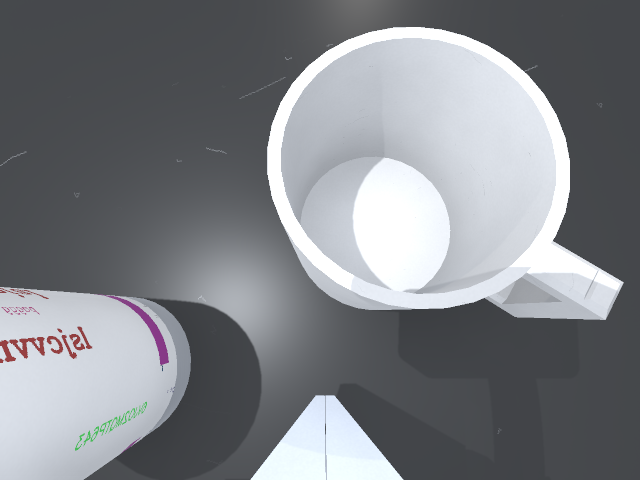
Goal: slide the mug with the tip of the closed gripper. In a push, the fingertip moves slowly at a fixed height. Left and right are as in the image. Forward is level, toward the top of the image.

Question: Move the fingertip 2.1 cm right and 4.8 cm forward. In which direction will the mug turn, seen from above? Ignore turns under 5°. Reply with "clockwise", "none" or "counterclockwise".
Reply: none

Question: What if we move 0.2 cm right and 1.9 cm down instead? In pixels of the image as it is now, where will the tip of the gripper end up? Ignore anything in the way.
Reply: [329, 391]
